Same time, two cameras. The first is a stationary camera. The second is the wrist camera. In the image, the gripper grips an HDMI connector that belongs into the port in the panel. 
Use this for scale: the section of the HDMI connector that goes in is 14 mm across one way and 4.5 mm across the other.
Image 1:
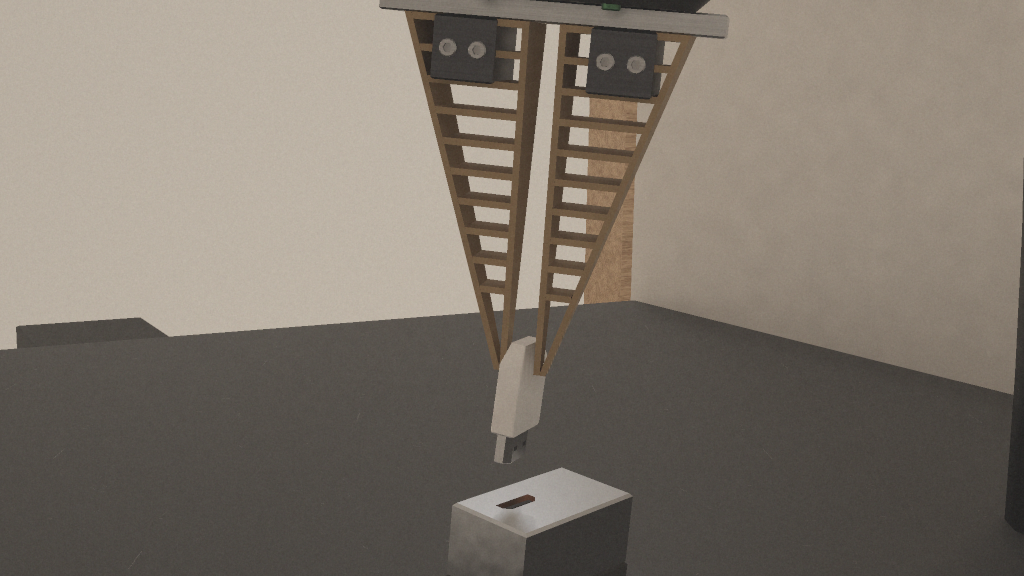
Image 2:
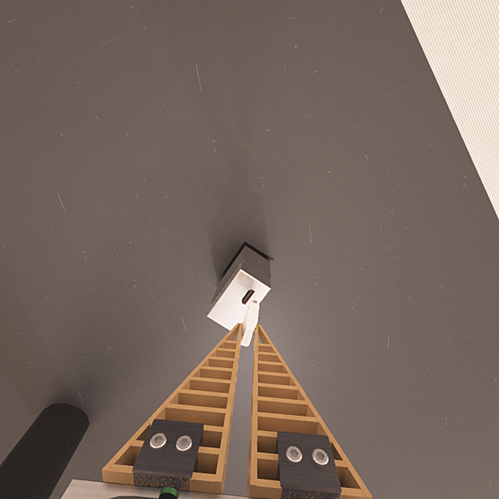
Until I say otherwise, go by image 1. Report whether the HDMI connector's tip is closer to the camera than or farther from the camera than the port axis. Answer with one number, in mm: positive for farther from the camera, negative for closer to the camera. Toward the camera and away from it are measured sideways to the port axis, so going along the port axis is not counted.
3.3
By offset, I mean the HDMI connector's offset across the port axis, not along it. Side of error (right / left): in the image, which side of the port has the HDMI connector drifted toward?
Left
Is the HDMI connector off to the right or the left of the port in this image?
The left
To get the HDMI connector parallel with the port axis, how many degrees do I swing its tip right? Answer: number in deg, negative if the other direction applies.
2.7
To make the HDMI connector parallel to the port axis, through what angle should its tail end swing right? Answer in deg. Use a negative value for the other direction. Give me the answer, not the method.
-2.7
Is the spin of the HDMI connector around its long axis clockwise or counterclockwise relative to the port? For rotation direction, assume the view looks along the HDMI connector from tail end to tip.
Counterclockwise
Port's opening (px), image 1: (517,502)
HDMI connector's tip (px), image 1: (510,457)
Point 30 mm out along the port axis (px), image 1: (527,403)
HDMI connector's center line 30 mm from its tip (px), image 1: (524,358)
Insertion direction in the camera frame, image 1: [-0.09, 0.97, 0.21]
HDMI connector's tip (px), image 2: (251,307)
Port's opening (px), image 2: (247,296)
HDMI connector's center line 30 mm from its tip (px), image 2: (247,332)
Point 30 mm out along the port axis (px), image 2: (245,316)
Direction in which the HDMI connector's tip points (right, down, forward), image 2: [0.09, -0.31, 0.95]
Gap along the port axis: 12.2 mm
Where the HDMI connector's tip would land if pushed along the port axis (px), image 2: (252,300)
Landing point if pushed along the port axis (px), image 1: (507,496)
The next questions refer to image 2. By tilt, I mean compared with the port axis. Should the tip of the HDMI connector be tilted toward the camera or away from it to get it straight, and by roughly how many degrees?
Away from the camera, 1.9°
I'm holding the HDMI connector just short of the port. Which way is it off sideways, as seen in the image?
Right.
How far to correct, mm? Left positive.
3.8 mm
